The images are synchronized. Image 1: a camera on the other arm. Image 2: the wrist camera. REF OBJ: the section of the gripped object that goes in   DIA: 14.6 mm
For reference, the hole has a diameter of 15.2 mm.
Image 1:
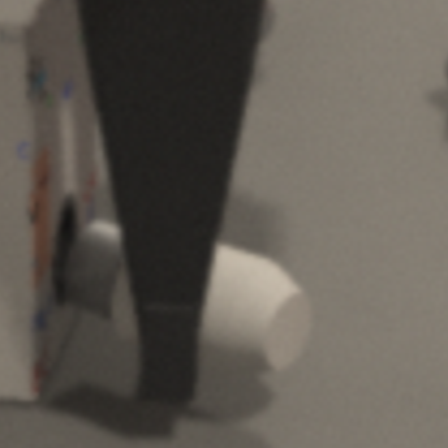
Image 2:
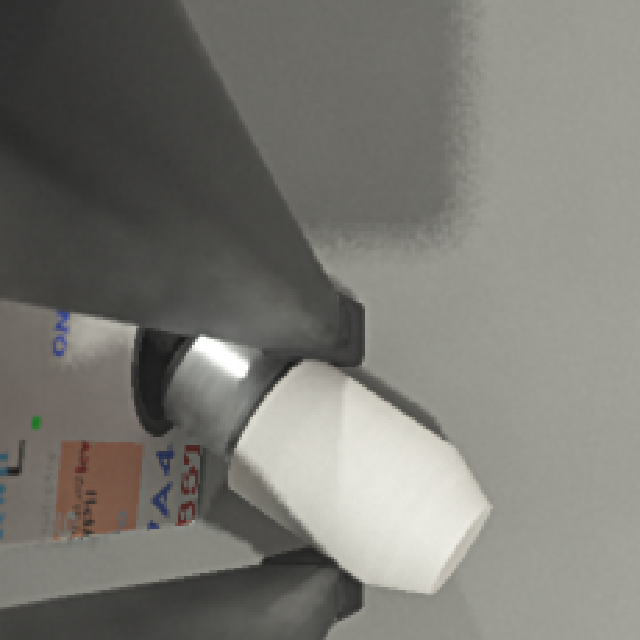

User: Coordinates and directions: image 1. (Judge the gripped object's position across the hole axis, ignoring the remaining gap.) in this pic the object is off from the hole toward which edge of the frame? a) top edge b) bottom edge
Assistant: b
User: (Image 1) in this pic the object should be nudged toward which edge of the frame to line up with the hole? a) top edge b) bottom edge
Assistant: a
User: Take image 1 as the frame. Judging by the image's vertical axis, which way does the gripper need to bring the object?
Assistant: Up
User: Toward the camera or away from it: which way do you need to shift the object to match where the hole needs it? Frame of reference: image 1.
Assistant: Toward
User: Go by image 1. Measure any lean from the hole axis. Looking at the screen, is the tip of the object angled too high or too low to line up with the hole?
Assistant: Too high
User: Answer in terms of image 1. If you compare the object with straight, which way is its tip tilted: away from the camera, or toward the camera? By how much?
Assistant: Away from the camera, 24.5 degrees
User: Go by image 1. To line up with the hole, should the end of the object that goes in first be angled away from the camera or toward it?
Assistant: toward
